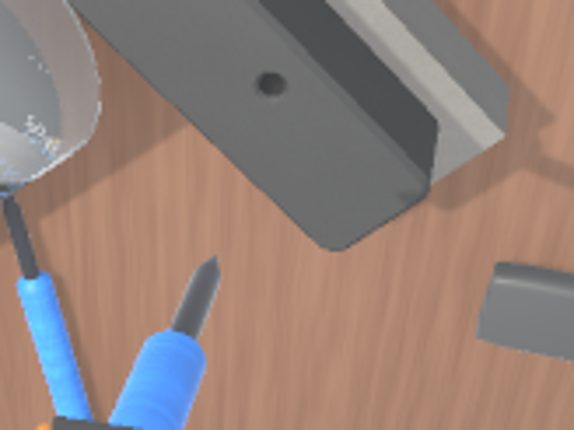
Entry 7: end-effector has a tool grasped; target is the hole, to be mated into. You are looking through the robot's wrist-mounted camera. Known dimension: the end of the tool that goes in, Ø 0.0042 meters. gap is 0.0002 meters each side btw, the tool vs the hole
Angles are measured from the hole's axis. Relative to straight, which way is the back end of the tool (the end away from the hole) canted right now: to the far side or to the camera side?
Camera side

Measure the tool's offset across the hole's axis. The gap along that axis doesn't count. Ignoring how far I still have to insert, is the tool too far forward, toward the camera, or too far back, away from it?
It's too far back.

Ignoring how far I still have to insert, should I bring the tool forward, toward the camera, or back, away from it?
I should bring it forward.
